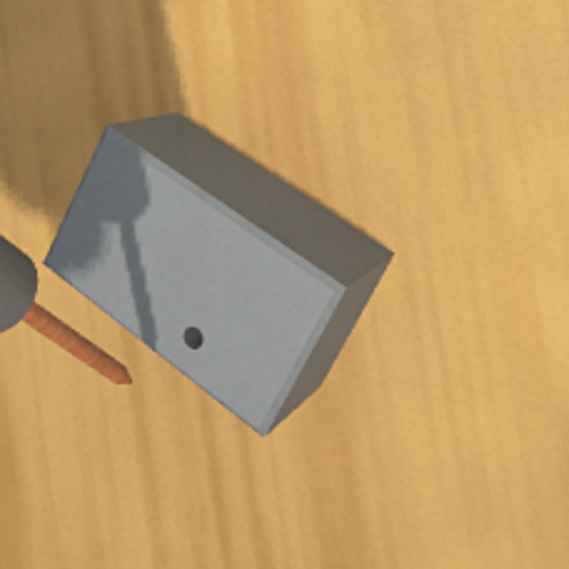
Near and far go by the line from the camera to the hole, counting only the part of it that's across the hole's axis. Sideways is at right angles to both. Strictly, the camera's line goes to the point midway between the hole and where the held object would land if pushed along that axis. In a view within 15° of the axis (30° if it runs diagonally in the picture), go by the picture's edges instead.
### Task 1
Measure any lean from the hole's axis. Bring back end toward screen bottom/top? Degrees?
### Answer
Toward screen bottom, 28°
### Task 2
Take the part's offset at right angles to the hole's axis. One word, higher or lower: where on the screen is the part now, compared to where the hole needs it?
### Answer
lower
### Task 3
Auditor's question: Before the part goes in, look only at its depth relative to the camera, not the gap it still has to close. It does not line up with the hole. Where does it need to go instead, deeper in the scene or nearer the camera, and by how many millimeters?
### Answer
Nearer the camera, 8.0 mm
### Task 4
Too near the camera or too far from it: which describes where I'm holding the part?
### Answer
Too far from it.
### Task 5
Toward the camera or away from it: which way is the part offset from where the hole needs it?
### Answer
Away
